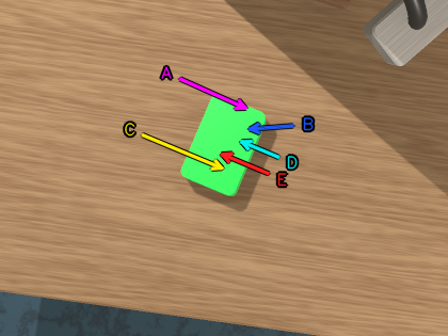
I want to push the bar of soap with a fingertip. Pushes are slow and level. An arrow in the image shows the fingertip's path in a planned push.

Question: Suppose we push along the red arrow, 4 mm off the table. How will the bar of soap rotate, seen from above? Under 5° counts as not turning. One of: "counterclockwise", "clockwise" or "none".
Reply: clockwise
